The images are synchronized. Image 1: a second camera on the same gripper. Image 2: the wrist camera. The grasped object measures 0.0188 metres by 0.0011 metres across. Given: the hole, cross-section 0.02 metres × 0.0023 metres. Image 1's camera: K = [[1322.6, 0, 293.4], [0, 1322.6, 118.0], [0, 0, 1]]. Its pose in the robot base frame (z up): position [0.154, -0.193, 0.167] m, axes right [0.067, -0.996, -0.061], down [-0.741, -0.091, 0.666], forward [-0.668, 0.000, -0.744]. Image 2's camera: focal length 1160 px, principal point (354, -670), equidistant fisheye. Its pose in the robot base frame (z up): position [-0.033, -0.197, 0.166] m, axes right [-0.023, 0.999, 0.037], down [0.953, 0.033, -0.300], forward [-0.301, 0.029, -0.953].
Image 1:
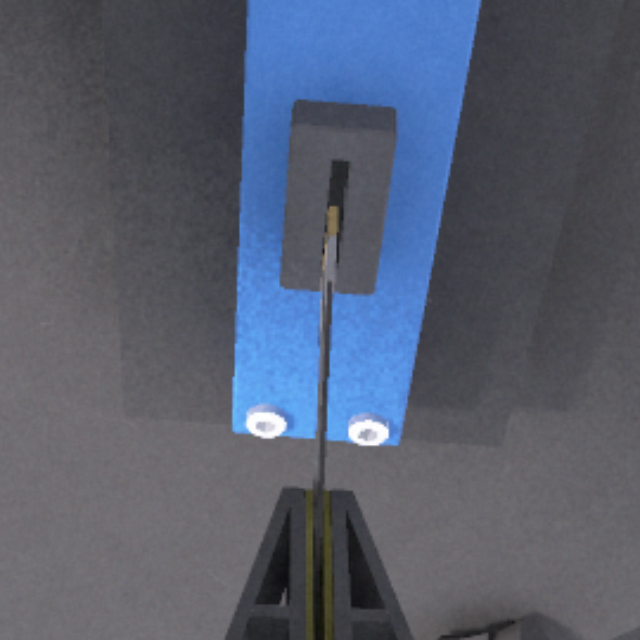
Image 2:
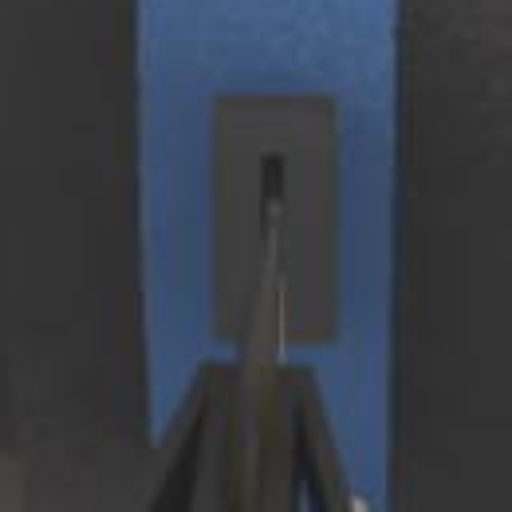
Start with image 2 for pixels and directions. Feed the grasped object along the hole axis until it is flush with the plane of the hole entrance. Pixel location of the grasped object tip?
(278, 251)

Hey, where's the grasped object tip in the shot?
(277, 280)

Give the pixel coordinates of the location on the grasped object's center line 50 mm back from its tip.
(245, 464)

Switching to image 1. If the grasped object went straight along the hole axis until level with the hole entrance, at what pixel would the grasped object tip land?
(331, 204)

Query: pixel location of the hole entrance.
(334, 216)

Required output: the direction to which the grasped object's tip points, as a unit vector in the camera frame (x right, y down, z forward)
[0.06, -0.83, 0.55]

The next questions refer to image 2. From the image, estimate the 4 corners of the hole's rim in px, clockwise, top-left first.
(261, 155), (283, 156), (284, 309), (263, 308)

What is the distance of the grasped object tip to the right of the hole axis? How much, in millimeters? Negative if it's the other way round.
0.7

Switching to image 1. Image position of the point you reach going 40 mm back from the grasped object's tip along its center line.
(314, 567)

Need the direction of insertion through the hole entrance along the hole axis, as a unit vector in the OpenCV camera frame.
[0.06, -0.67, 0.74]

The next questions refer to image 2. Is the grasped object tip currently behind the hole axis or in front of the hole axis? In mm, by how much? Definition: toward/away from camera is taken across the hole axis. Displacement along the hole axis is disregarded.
Behind, 2.2 mm

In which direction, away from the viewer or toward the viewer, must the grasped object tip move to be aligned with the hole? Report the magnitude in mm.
Toward, 2.2 mm

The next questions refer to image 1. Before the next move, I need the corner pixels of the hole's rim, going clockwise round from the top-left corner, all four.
(331, 161), (349, 162), (337, 268), (321, 267)

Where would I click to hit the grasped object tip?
(329, 243)

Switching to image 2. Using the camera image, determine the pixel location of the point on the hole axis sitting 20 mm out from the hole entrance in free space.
(267, 325)

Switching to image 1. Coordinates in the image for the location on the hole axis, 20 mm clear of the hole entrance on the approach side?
(328, 337)

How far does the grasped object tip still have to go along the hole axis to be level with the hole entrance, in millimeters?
6.8 mm

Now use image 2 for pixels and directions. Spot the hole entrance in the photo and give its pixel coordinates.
(273, 235)

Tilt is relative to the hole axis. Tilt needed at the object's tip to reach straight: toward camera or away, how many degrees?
Toward, 14.3°

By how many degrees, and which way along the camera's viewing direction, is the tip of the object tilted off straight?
14.3° away from the camera

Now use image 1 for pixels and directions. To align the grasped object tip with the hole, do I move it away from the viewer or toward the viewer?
Away

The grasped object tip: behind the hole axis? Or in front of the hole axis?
In front

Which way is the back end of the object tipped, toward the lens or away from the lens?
Away from the lens

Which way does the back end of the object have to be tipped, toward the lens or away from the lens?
Toward the lens
